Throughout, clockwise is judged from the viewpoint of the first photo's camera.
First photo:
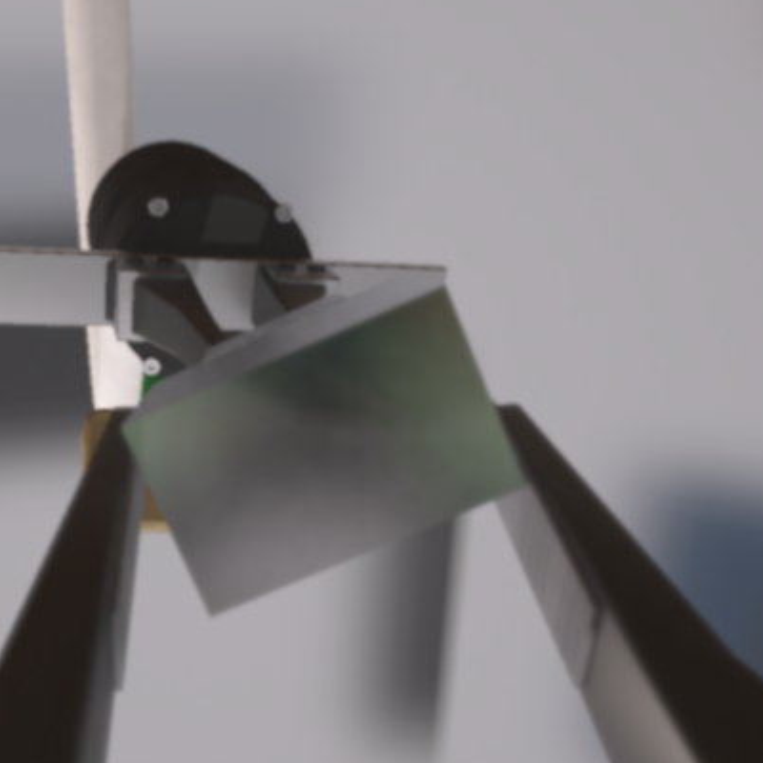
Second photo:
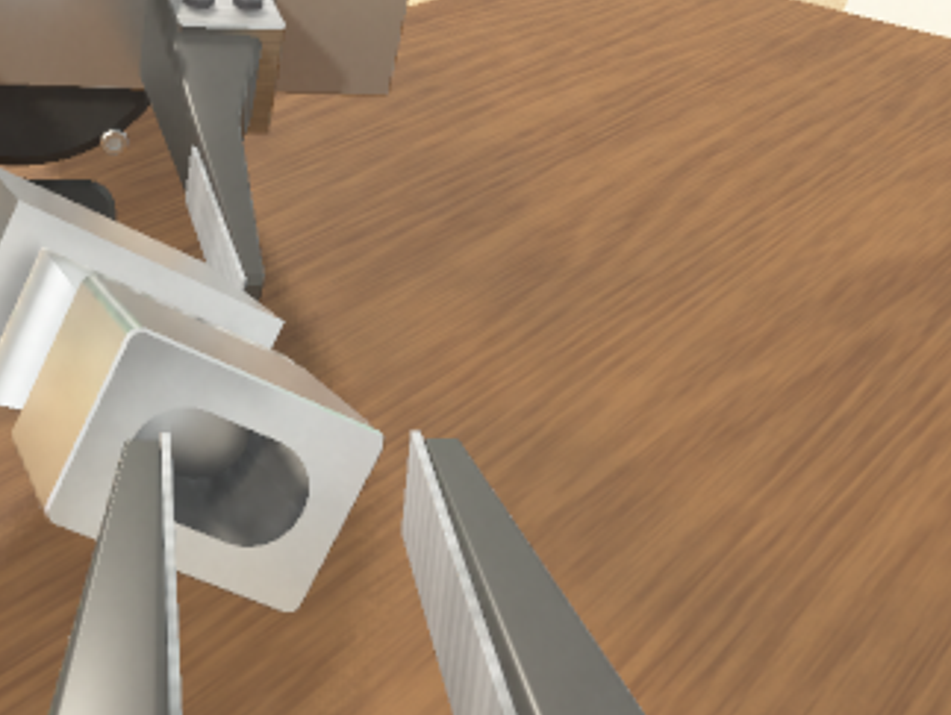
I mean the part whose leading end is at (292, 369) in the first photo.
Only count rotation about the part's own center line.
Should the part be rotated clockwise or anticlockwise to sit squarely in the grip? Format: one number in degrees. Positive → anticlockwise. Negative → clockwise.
-23.7
